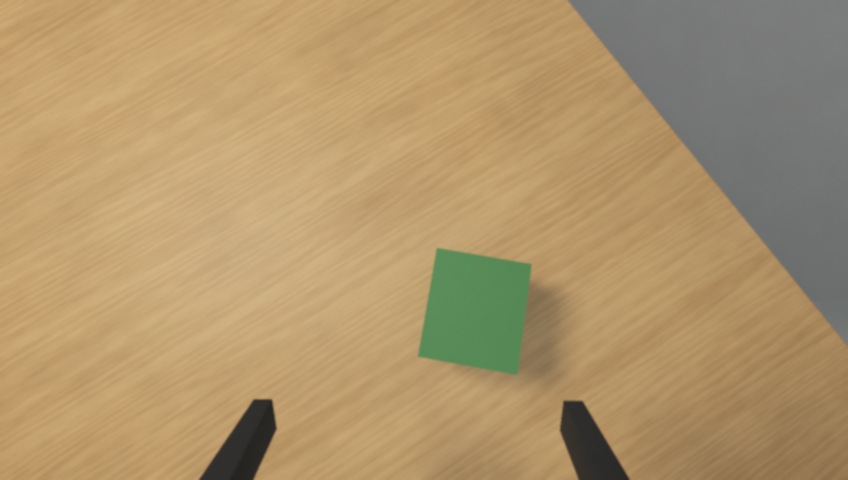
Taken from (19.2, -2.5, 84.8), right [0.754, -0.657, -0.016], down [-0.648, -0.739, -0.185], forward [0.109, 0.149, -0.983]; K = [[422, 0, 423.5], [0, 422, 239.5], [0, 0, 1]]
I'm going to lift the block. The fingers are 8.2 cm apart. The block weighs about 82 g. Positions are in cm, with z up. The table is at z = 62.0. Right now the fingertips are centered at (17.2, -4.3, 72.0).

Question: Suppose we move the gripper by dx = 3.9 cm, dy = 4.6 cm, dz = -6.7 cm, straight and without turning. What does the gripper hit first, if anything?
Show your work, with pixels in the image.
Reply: Path of the gripper's tip: (417, 415) to (420, 246)
Height above the table: 10.0 cm to 3.4 cm
After 6.9 cm, a finger hits the block at (527, 284).
Answer: The block
